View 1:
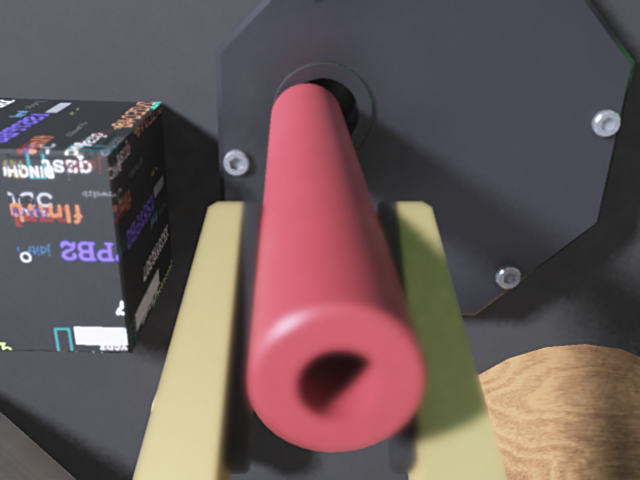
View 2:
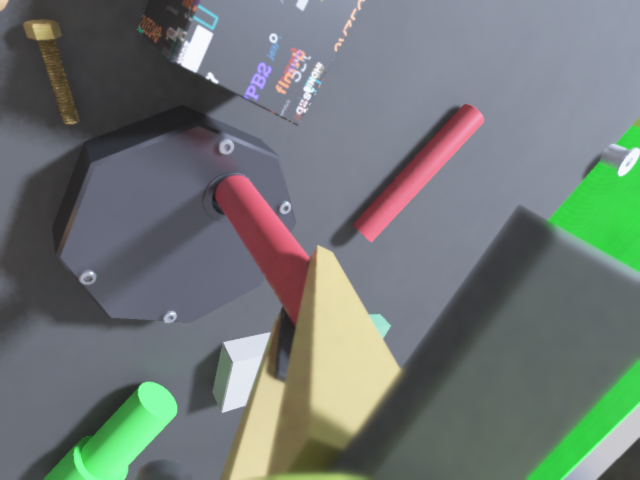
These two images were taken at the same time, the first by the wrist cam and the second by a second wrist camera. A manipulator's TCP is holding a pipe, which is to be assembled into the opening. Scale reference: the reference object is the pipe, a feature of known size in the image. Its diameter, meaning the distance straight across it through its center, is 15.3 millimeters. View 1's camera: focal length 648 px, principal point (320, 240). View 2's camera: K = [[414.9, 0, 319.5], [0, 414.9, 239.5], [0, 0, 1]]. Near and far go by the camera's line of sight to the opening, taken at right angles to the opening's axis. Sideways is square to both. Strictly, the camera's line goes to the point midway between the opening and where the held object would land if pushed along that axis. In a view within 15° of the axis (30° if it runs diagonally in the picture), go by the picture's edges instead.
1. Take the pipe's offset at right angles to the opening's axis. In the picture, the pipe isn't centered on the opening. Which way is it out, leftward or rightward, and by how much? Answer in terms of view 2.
Rightward, 3 mm
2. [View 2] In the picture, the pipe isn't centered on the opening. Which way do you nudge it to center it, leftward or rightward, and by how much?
Leftward, 3 mm
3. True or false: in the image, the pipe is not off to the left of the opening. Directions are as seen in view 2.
True
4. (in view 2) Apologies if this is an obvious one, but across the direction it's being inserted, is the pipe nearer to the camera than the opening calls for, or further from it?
nearer
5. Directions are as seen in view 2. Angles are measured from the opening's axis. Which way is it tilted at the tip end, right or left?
right
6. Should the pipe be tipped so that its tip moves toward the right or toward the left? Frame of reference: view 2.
Its tip should move toward the left.
